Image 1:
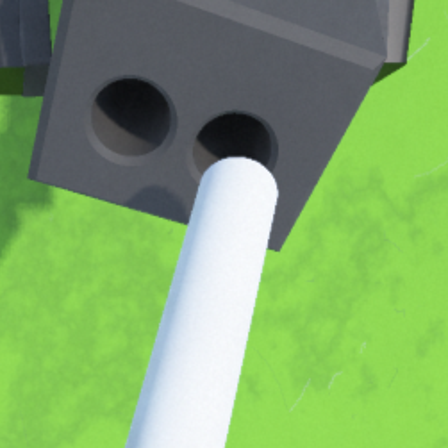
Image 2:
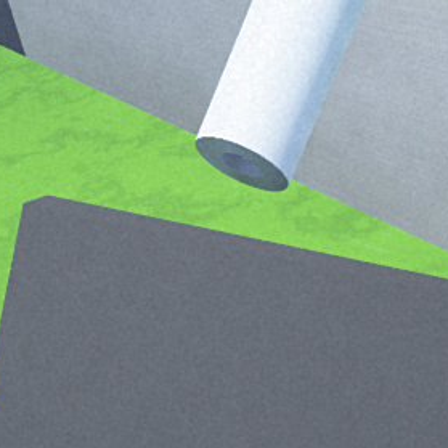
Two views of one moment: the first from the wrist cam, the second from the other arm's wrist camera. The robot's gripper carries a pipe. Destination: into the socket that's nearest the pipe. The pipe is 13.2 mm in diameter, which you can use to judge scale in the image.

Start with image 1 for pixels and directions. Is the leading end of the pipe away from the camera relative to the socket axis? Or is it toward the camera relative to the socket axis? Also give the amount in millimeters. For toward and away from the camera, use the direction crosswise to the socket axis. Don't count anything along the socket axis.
Toward, 1.1 mm
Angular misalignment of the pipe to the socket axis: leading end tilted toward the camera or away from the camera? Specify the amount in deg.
Toward, 1°
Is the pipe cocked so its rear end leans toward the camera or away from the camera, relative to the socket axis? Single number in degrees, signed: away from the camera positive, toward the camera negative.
1
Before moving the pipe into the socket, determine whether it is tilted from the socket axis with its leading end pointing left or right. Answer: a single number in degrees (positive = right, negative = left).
10
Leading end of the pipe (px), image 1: (237, 193)
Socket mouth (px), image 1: (232, 154)
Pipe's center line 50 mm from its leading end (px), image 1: (179, 427)
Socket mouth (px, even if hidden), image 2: (224, 264)
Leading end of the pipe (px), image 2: (241, 165)
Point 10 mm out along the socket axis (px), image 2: (242, 188)
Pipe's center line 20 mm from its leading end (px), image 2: (303, 16)
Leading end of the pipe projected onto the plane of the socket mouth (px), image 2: (219, 261)
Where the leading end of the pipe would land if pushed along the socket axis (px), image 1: (237, 148)
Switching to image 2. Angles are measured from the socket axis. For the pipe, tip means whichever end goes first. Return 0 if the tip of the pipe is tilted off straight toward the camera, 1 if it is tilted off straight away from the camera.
0
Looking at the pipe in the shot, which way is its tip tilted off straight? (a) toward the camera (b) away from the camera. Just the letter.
a
